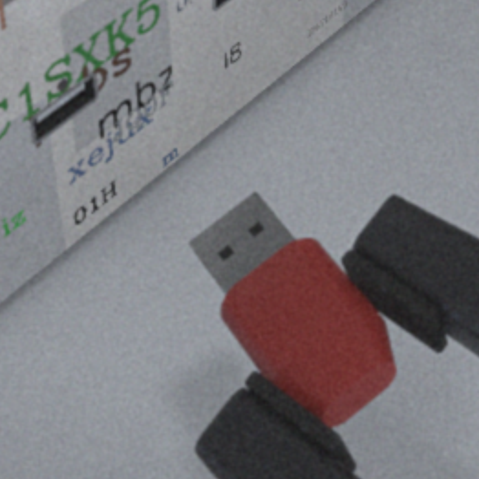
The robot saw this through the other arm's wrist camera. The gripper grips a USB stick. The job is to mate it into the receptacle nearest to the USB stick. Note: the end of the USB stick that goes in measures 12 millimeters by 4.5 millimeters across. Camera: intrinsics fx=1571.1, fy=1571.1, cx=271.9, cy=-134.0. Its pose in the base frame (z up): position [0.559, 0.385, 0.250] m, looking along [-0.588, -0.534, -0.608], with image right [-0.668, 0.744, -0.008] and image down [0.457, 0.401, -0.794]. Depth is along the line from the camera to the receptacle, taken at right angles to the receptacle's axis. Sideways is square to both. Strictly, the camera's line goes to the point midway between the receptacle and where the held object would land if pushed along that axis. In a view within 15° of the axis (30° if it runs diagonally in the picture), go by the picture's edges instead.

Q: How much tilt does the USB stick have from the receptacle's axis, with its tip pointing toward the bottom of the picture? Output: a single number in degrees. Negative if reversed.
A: -13
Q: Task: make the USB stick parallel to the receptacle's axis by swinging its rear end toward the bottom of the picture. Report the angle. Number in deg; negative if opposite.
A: -13
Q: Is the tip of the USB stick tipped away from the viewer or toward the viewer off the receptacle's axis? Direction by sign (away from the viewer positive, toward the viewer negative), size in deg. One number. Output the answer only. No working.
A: 13
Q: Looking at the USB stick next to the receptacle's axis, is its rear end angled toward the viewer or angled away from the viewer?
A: toward
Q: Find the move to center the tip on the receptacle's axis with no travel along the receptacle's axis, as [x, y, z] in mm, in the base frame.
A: [0.0, 0.0, 0.0]
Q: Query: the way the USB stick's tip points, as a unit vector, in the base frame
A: [-0.30, -0.95, -0.08]
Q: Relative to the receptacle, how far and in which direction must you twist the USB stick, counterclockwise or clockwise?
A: Twist it 19° clockwise.
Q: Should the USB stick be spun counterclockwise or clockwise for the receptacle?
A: Clockwise
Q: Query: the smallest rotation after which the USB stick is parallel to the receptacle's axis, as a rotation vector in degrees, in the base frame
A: [-5, 0, 18]
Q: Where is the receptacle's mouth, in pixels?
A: (64, 108)
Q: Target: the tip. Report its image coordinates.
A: (226, 224)
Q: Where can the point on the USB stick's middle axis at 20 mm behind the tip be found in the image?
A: (299, 318)
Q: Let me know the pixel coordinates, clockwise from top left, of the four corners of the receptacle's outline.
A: (33, 119), (93, 75), (95, 97), (36, 141)
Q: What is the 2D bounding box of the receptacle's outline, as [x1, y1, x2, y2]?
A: [33, 75, 95, 141]
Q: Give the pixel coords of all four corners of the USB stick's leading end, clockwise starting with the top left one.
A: (186, 242), (255, 189), (265, 206), (198, 258)
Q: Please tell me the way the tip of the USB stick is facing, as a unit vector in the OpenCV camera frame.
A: [-0.51, -0.45, 0.73]
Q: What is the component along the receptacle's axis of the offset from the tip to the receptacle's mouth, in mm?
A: 34.0
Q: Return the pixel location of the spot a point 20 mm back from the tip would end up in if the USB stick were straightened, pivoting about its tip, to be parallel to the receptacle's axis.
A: (334, 301)
